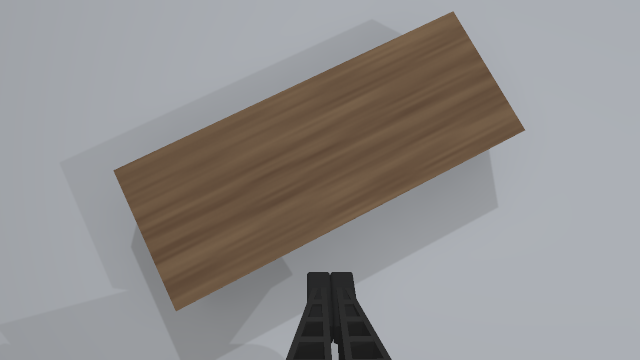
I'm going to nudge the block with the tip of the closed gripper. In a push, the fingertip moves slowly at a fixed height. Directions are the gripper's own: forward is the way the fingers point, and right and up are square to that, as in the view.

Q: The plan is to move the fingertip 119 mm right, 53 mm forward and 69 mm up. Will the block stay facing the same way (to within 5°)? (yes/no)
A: yes
